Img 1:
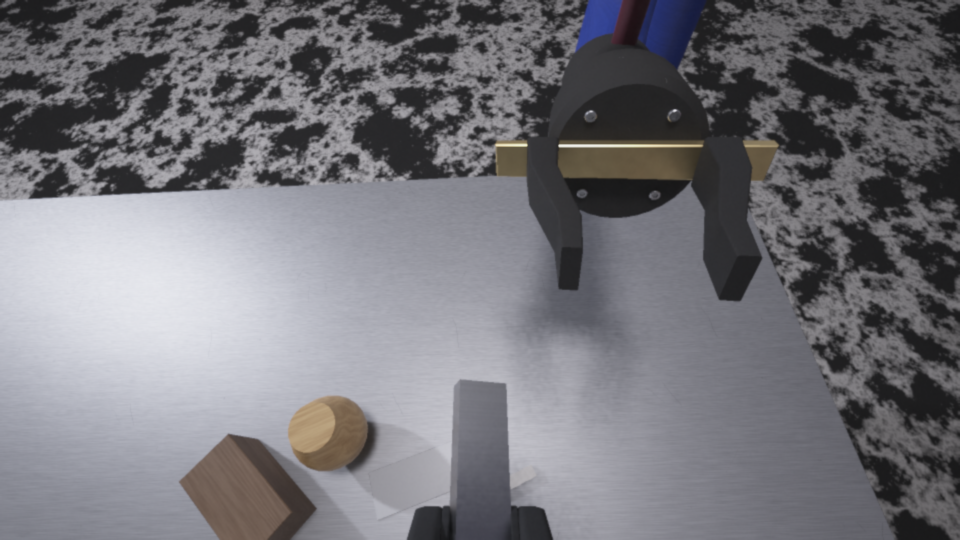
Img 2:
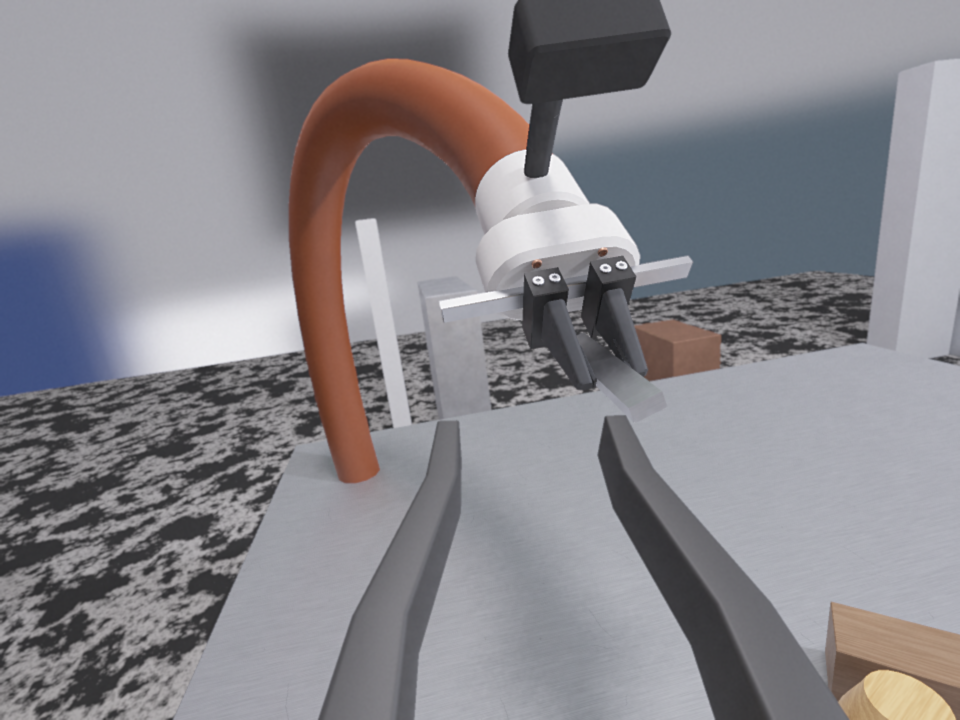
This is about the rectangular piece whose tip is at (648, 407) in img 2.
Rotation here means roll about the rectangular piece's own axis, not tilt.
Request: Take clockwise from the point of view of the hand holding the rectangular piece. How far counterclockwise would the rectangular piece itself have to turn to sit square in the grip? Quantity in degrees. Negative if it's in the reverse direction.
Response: 17.1
